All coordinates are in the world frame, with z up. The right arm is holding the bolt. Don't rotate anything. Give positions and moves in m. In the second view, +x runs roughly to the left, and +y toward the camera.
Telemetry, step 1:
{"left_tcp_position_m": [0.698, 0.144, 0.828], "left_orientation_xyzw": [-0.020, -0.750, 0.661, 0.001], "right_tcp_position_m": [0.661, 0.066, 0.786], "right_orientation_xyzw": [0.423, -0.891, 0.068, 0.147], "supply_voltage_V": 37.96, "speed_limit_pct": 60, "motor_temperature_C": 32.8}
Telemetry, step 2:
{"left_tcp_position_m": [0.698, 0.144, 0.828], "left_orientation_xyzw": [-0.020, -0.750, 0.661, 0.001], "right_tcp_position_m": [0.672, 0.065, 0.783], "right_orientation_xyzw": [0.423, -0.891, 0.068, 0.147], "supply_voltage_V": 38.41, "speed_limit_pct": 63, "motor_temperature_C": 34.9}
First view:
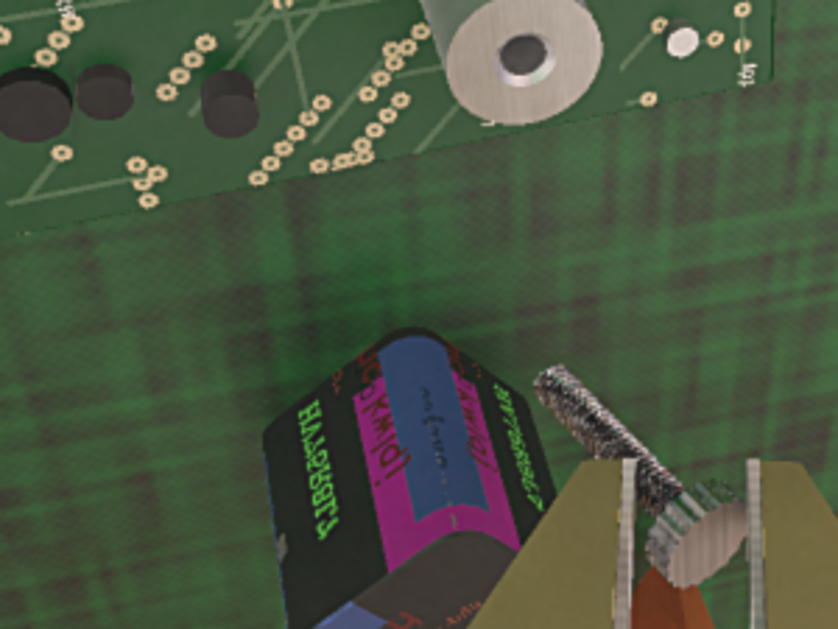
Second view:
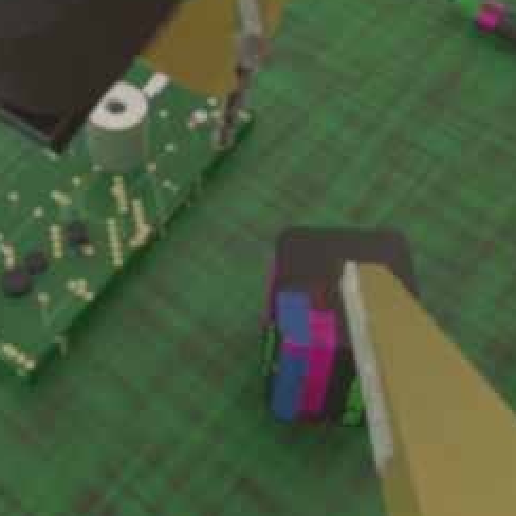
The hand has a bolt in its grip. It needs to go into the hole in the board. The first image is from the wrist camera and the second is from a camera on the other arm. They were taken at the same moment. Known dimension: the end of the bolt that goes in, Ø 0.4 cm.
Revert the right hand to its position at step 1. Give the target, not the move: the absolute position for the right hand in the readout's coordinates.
[0.661, 0.066, 0.786]
